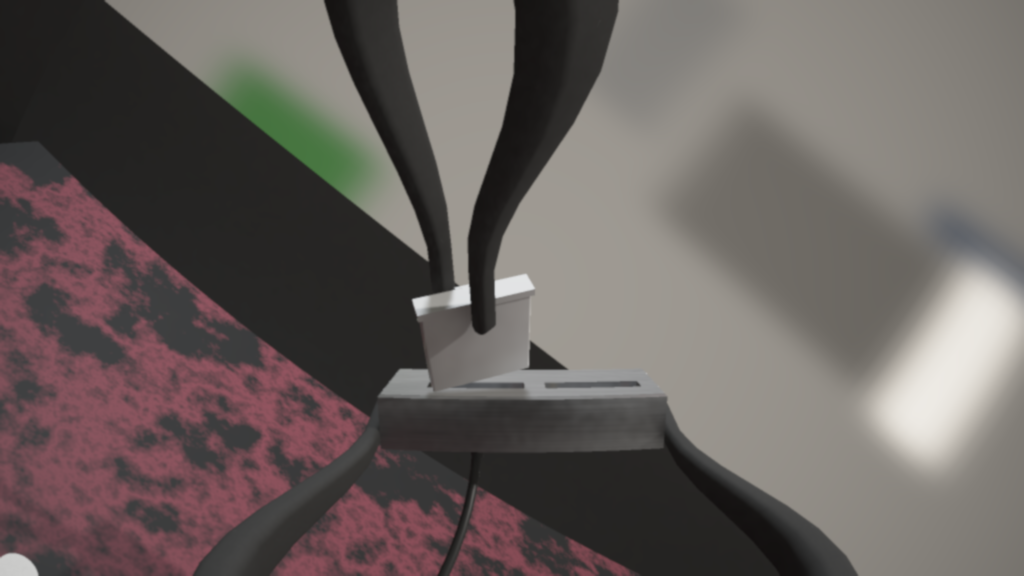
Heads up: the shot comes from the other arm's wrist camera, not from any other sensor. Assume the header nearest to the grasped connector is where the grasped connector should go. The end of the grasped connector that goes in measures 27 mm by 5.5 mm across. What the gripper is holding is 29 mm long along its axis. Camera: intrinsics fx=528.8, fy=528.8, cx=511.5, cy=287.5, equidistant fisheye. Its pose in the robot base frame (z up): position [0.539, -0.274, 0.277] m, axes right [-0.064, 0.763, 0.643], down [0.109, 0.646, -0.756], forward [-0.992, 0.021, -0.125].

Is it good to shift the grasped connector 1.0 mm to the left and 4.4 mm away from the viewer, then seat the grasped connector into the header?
Not yet. Swing the grasped connector's tail end 2° to the right and 34° away from the viewer, pivoting on its leading end. Turn it 19° clockwise, as seen from its tail end. Then make that move, and guide it straight in.
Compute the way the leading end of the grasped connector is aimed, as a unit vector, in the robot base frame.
[-0.56, 0.51, -0.65]
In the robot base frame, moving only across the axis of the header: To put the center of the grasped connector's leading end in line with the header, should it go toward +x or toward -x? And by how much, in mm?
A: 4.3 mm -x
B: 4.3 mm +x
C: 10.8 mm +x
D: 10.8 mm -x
A
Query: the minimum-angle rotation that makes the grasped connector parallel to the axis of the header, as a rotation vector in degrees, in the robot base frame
[2, -26, -22]
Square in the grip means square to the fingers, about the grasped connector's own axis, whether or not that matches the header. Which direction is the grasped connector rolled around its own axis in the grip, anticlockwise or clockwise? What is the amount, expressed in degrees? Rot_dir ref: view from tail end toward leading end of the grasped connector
28° clockwise
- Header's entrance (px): x=475, y=385
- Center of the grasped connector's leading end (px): x=479, y=373
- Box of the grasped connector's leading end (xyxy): [429, 354, 529, 392]
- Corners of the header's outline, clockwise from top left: x=429, y=381, x=524, y=382, x=524, y=388, x=426, y=387
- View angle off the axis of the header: 73°
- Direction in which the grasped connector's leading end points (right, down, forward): [0.00, 0.76, 0.65]
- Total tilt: 34°
